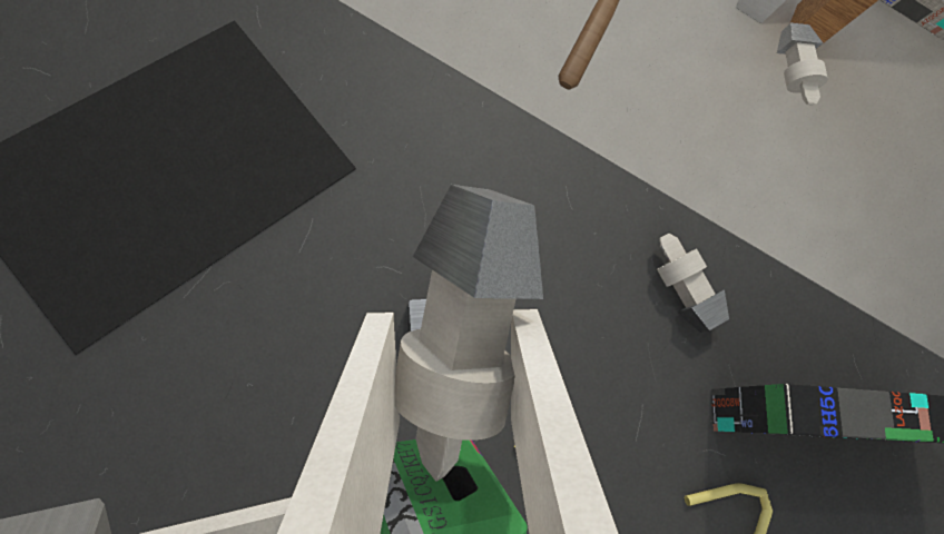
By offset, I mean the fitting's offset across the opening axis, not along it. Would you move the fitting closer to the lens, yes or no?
No
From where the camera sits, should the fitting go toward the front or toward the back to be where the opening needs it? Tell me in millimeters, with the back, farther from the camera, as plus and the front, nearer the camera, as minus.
+1.3 mm
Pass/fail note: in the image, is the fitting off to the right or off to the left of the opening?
Off to the left
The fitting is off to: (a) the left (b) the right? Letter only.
a
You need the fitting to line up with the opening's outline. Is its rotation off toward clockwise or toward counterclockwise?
It's off toward counterclockwise.
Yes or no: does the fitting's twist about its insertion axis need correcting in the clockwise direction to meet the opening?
Yes
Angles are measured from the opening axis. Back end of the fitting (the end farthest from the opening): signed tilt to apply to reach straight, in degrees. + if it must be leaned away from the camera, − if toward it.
-2.1°
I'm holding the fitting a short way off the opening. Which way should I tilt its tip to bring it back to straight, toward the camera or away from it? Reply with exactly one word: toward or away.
away
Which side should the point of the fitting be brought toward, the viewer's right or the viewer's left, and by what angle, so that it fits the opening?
The viewer's right, 7.0°
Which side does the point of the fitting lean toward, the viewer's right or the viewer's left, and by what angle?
The viewer's left, 7.0°
